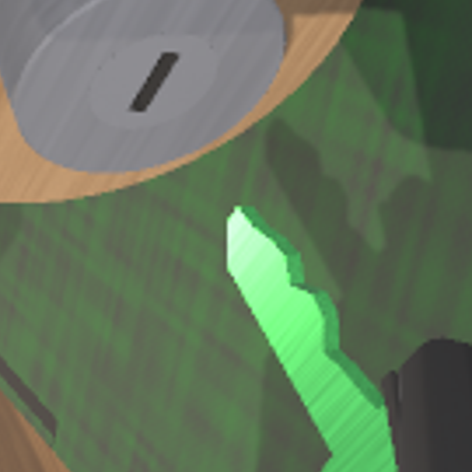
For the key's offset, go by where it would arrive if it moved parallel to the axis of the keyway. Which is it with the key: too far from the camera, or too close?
Too far from the camera, 2 mm.
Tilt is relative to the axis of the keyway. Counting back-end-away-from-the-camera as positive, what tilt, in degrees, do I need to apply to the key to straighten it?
-5 degrees
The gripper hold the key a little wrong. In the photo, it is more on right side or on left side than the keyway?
Right side
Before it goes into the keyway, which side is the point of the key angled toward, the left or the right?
It's angled toward the left.
